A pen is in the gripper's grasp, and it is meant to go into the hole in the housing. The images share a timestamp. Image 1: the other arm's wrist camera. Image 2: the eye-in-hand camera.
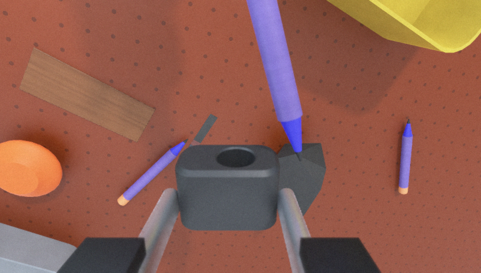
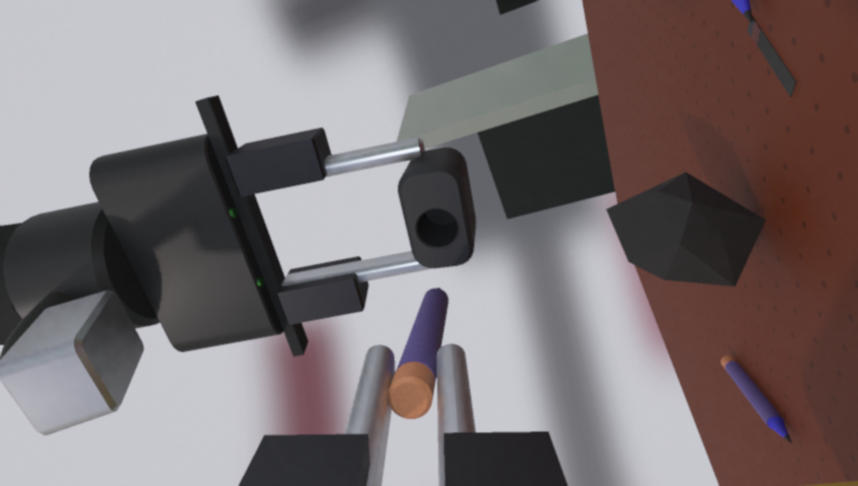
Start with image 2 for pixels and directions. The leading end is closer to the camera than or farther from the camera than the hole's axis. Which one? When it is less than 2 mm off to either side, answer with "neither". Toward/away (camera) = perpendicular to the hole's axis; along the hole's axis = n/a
farther

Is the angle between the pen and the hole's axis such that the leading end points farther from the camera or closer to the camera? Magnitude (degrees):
farther, 17 deg

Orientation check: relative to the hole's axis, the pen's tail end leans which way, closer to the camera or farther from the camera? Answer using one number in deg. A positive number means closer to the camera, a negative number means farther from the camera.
17

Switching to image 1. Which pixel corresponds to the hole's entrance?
(235, 156)

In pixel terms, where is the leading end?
(300, 161)

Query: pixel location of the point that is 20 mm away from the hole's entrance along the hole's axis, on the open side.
(235, 113)

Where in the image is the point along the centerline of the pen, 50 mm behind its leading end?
(271, 39)

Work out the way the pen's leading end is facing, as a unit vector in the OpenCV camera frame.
[0.29, 0.90, 0.32]

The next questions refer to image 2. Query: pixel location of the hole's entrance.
(437, 229)

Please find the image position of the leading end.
(439, 288)

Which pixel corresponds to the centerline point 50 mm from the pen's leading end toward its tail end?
(429, 324)

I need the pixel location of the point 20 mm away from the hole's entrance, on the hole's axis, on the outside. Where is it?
(431, 250)

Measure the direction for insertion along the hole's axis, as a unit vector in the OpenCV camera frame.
[0.12, -0.43, 0.89]

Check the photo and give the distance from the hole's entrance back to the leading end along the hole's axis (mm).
0.3 mm

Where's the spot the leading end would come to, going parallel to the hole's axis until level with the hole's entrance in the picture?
(439, 288)

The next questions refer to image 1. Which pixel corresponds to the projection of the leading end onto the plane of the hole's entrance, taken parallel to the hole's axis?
(300, 161)

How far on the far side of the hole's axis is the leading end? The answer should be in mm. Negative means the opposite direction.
-1.3

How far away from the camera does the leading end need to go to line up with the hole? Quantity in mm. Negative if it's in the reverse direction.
1.3
